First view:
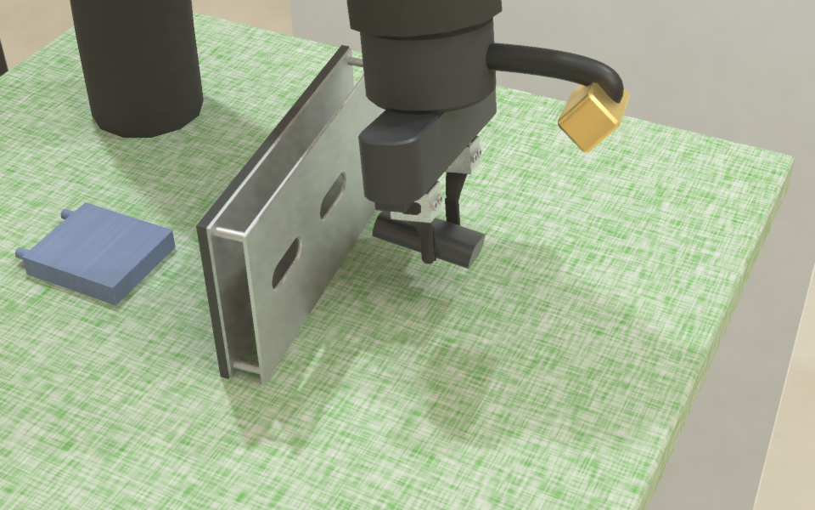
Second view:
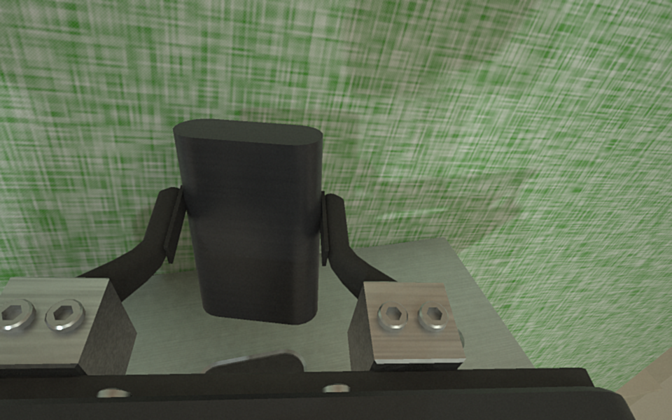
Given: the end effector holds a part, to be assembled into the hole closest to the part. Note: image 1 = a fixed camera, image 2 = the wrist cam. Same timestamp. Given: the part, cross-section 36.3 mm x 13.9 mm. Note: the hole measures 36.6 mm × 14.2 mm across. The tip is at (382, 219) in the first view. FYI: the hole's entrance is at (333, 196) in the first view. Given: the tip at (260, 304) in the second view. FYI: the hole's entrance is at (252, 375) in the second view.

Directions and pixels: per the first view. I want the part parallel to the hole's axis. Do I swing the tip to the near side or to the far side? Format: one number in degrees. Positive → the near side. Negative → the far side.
-6

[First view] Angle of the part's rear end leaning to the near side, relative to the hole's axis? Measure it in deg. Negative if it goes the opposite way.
-6

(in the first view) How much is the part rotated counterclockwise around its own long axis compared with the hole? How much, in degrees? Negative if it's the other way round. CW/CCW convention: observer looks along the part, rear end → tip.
-22

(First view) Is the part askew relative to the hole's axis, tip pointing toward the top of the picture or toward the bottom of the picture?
up

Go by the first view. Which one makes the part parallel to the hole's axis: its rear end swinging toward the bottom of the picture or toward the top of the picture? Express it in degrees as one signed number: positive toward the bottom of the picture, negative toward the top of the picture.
-7

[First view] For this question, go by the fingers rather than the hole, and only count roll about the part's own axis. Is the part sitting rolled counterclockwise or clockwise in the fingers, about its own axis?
clockwise
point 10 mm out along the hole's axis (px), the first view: (349, 199)
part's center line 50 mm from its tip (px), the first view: (465, 247)
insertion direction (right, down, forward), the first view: [-0.94, -0.20, 0.27]
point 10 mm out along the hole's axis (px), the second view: (251, 360)
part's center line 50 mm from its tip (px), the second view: (250, 156)
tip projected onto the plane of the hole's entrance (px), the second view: (262, 358)
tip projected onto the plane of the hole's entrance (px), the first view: (331, 208)
